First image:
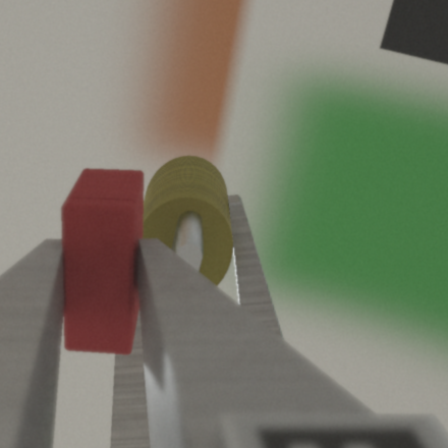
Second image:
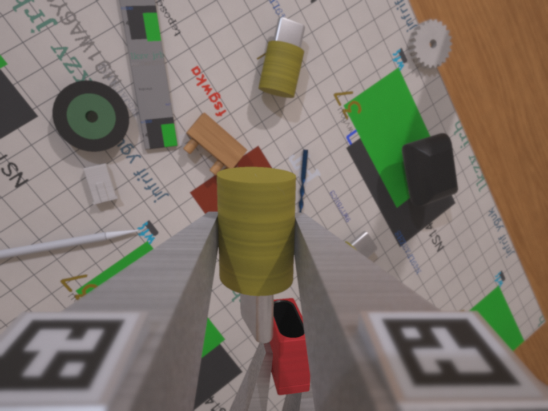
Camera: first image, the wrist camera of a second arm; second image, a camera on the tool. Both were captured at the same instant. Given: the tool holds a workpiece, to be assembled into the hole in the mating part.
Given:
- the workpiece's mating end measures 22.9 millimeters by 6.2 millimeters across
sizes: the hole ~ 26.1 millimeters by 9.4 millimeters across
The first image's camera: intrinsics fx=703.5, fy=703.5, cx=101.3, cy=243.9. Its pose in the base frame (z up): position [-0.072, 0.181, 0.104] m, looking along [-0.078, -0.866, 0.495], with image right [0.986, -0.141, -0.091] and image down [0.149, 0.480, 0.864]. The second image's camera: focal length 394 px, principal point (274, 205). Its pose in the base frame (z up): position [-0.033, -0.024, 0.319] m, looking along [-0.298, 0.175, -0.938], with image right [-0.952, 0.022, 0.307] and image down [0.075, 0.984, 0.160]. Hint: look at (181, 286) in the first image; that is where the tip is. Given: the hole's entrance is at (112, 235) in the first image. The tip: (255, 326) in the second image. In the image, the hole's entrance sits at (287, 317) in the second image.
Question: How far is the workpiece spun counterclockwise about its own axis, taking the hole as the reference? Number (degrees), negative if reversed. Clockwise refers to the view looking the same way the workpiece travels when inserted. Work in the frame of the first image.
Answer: +10
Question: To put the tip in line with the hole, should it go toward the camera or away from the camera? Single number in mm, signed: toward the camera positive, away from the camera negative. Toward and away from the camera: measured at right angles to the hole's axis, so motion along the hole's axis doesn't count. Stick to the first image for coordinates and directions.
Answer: +12.5
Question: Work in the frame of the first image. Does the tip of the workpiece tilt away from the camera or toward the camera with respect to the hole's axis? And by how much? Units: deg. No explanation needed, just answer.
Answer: Away, 3°
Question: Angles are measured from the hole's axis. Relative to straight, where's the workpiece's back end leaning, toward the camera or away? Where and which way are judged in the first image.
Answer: It's leaning toward the camera.
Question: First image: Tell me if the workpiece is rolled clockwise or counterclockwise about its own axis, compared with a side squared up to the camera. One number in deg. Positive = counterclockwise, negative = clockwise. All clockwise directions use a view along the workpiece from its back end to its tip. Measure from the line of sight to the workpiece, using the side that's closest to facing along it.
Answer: +10
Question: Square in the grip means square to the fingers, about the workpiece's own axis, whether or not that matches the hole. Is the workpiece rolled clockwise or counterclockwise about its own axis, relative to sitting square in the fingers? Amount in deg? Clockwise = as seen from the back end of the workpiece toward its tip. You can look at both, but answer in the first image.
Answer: Counterclockwise, 19°
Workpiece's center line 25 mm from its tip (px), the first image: (183, 242)
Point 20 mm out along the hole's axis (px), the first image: (122, 206)
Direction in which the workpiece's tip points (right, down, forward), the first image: [-0.12, 0.41, -0.91]
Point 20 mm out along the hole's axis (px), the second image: (288, 272)
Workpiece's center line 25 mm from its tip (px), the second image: (256, 260)
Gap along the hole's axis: 7.6 mm
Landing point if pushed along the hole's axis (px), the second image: (255, 344)
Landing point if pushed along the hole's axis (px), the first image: (180, 301)
